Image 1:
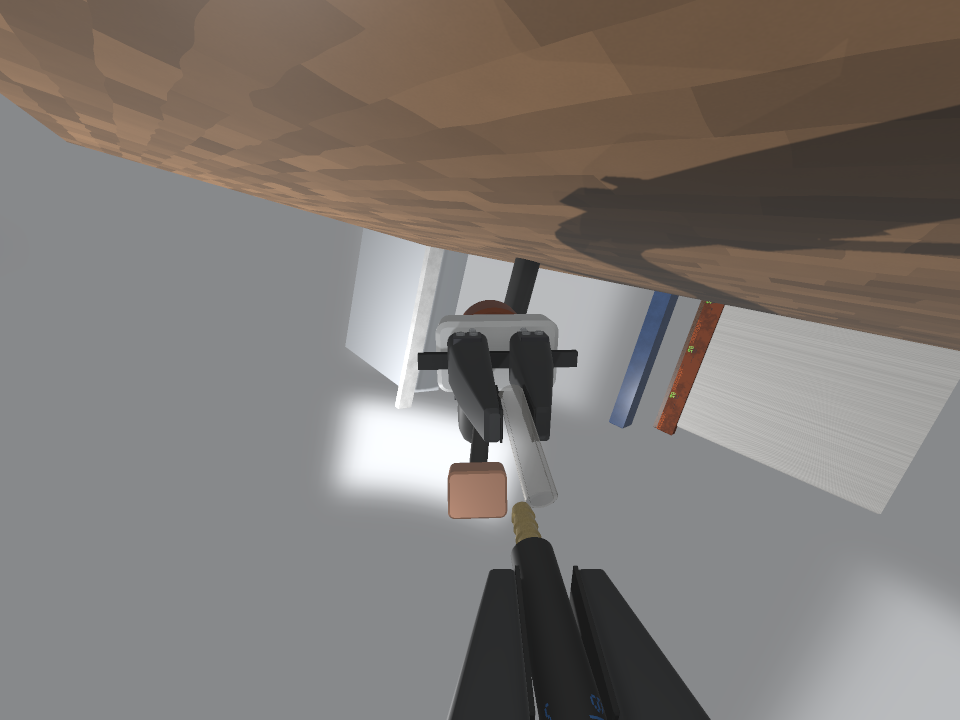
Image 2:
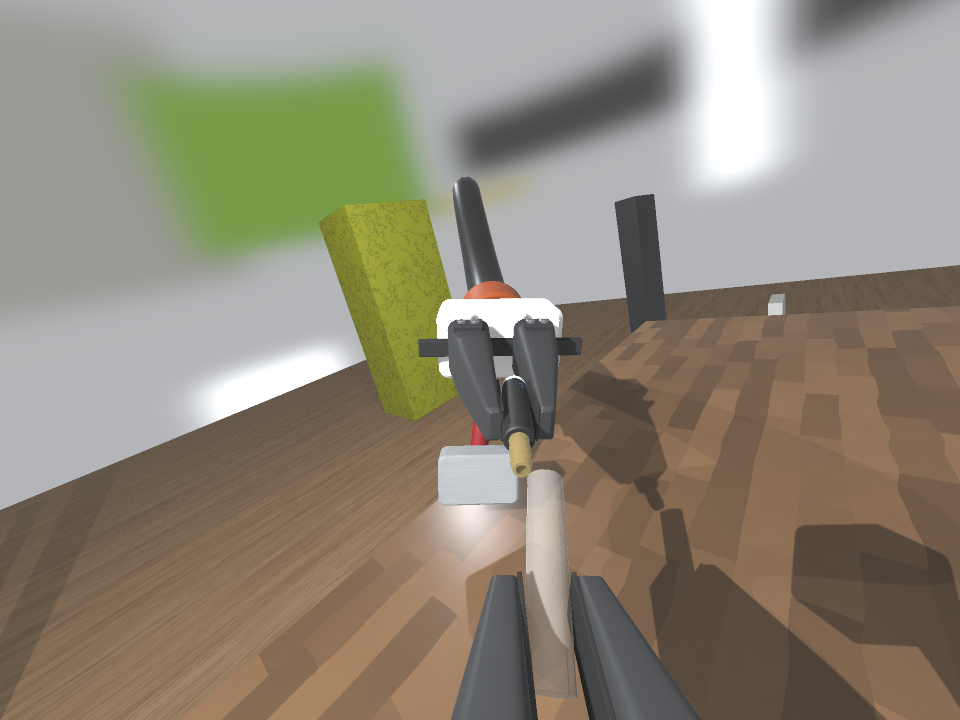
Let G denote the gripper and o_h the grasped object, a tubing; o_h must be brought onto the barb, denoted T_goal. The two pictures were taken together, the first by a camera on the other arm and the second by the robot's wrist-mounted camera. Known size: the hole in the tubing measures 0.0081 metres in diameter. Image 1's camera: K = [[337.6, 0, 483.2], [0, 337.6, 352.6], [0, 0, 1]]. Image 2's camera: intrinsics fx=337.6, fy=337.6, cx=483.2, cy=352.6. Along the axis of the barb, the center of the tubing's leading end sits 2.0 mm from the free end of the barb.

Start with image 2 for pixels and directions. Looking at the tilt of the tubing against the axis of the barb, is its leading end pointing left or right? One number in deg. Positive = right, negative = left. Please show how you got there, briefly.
Leading end at [544, 478]
30 mm back along its center line: [547, 587]
If it were straight, that would be at [561, 566]
The difference has a component of 15.9 px left
At about 4.08 px/mm, that's 15.9 / 4.08 = 3.9 mm
Its rear end leans asin(3.9 / 30) = 7° that way, so its leading end points right
Answer: 7
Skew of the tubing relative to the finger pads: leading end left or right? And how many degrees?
6° right
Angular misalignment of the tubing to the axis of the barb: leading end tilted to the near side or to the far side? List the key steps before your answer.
If it were straight, the tubing would be seen about 41° from end-on
It's seen about 61° from end-on
Its rear end leans 61 - 41 = 20° to the far side, so its leading end points to the near side
Answer: near side
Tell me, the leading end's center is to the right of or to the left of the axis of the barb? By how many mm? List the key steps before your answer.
Leading end at [544, 478], barb at [521, 470]
Gap along the axis ≈ 2.0 mm
Pushed straight on, it lands at [544, 473]
Its miss has a component of 21.7 px right
Scale that way ≈ 3.07 px/mm
Offset = 21.7 / 3.07 = 7.1 mm
Answer: 7.1 mm right
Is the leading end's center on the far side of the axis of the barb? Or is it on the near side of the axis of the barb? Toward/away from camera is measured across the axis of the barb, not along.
far side
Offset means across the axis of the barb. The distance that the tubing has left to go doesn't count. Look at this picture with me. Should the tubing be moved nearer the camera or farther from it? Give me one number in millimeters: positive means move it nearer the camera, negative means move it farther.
+2.5 mm
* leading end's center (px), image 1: [542, 500]
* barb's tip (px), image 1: [521, 509]
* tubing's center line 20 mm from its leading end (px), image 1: [527, 449]
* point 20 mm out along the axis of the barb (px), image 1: [511, 469]
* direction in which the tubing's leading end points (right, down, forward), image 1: [0.15, 0.62, -0.77]
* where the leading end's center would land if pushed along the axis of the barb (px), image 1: [543, 504]
